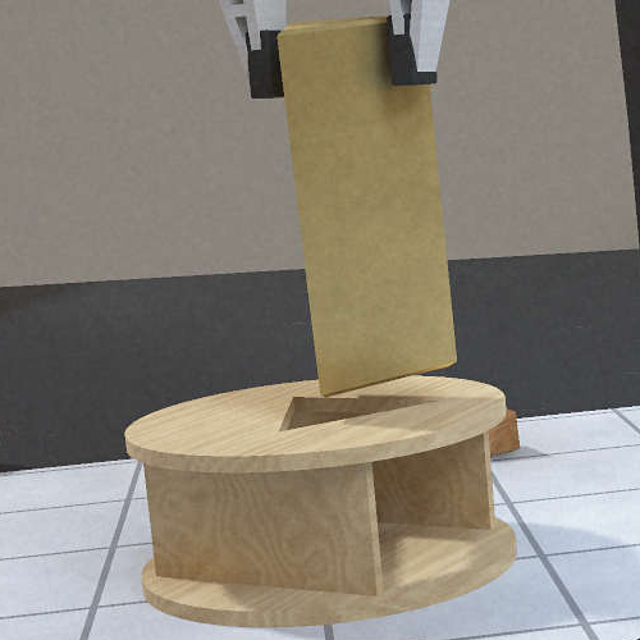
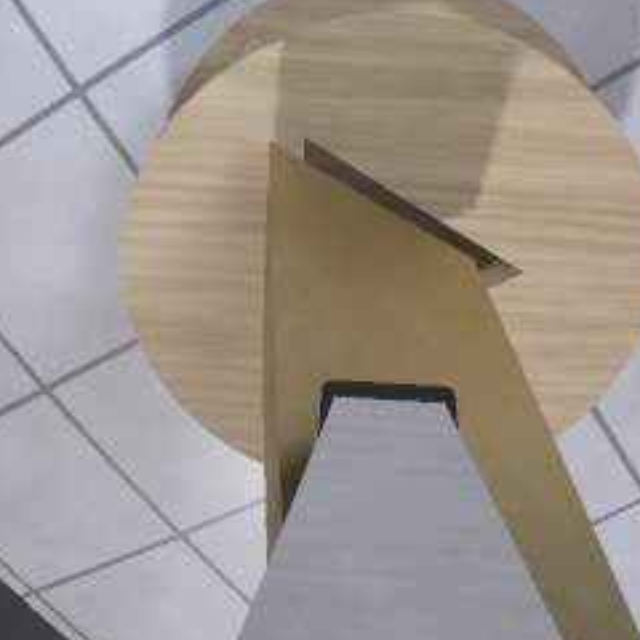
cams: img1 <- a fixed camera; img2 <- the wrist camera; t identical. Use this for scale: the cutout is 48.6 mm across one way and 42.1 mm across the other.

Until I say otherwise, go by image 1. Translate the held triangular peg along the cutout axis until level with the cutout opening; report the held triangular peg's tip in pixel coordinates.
(371, 404)

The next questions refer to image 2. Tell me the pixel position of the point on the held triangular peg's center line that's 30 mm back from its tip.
(350, 346)

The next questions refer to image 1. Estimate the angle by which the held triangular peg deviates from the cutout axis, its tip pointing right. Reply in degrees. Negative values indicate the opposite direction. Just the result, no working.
1

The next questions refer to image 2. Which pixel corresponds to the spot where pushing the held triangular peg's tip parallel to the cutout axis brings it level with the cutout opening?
(335, 232)

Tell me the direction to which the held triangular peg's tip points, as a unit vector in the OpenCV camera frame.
[-0.11, -0.31, 0.95]

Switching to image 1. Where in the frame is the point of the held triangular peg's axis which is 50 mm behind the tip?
(348, 192)

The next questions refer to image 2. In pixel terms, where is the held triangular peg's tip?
(335, 254)

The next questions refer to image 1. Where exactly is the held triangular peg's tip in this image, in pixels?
(369, 374)

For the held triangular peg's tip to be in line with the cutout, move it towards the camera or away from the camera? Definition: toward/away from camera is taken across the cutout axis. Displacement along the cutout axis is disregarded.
towards

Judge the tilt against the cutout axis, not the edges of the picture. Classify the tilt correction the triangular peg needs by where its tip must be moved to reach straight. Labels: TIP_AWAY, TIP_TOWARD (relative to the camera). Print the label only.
TIP_TOWARD

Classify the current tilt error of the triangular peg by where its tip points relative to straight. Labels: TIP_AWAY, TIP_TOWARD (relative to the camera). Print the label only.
TIP_AWAY

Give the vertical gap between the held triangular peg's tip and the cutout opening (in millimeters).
8.2 mm

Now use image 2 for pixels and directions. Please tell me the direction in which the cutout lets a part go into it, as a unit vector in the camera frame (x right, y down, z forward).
[-0.02, -0.33, 0.94]

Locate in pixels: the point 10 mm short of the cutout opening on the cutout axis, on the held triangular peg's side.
(375, 292)

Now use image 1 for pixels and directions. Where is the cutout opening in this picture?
(337, 409)

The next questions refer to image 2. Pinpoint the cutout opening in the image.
(374, 265)

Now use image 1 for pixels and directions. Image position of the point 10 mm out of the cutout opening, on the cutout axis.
(334, 372)
